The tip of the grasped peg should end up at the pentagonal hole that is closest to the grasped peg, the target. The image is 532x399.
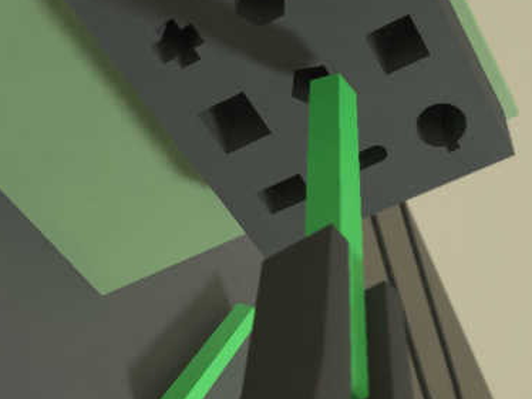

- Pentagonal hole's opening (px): (313, 85)
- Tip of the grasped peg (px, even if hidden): (330, 91)
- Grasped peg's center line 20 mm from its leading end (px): (330, 149)
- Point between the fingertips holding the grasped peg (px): (332, 279)
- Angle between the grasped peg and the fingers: 0 degrees
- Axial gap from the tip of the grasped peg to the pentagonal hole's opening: 6.5 mm
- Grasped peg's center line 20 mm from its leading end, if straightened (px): (328, 144)
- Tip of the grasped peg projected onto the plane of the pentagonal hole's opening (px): (331, 76)
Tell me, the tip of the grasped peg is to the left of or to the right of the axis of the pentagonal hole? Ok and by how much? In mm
Right, 3.7 mm
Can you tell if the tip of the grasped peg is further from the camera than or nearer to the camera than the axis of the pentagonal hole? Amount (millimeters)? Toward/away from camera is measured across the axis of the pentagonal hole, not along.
Nearer, 2.5 mm
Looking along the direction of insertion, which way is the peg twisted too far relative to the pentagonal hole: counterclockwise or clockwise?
counterclockwise
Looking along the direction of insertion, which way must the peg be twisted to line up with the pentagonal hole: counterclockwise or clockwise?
clockwise
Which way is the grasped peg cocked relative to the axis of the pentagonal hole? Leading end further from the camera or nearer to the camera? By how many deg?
Nearer, 3 degrees
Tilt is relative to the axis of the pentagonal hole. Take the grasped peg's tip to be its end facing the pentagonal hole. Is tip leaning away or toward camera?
toward
